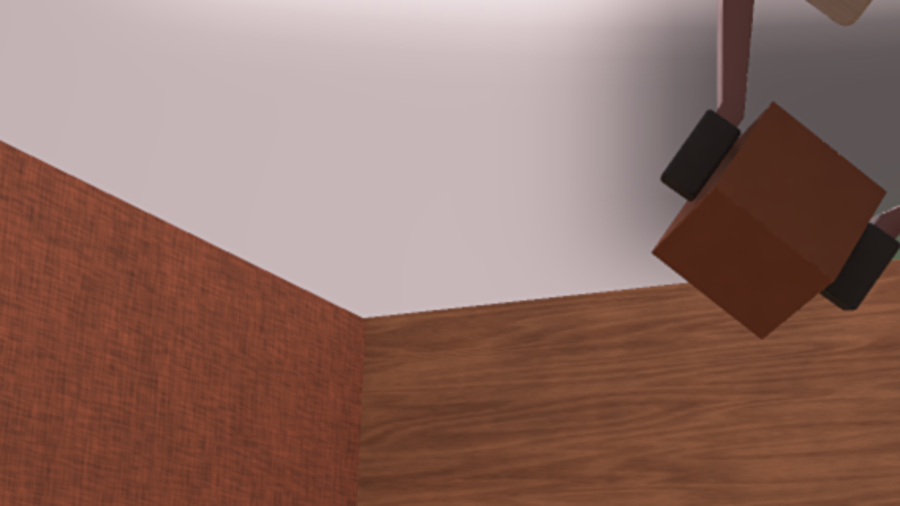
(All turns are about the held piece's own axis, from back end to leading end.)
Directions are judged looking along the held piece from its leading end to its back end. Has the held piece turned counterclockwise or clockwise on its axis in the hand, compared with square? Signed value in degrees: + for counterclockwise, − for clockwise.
-4.7
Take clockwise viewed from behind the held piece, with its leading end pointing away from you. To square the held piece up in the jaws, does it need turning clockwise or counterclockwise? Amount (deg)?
Clockwise, 4.7°
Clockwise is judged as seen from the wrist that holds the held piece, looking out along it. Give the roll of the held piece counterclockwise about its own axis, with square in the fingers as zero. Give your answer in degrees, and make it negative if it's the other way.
4.7
